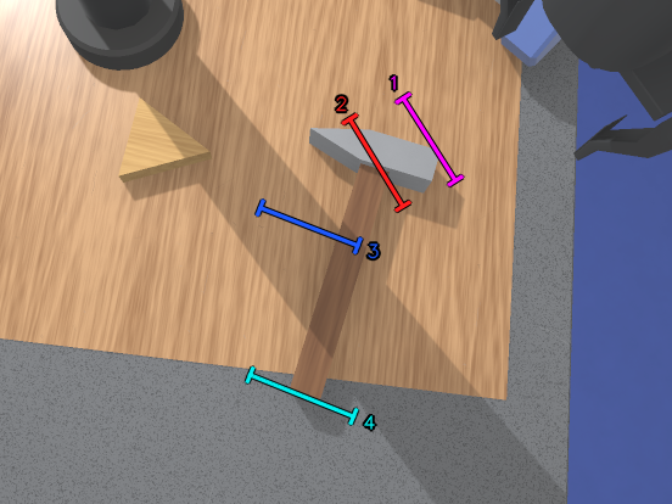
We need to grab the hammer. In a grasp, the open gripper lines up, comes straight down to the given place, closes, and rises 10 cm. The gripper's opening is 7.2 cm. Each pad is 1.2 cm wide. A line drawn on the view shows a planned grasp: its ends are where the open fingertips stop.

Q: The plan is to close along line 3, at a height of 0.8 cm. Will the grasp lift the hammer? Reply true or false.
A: false
